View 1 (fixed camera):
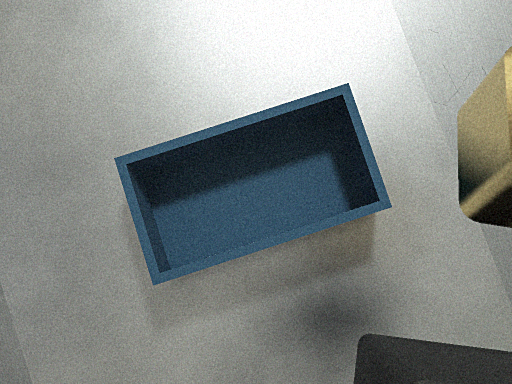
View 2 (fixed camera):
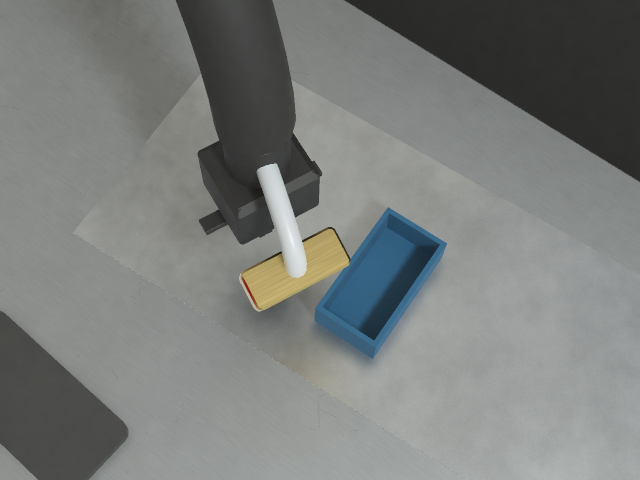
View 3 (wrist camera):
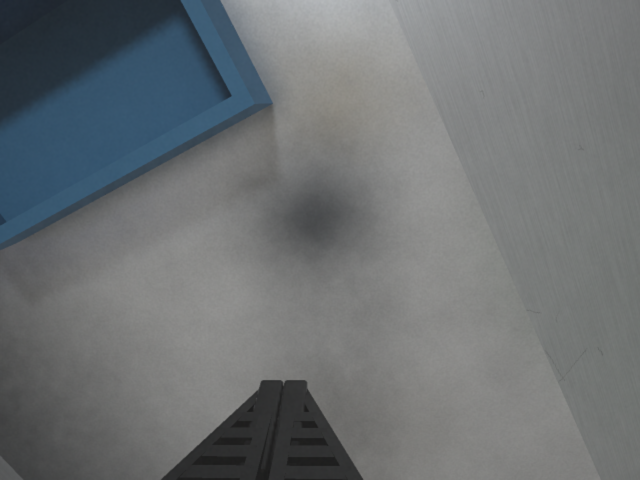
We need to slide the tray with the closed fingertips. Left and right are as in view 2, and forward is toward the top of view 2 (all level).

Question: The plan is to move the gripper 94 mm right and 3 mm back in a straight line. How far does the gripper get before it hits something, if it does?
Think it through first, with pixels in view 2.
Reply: Path of the gripper's tip: [264, 231] to [387, 235]
Height above the table: 49 mm to 49 mm
Nothing is in the way.
Answer: All the way
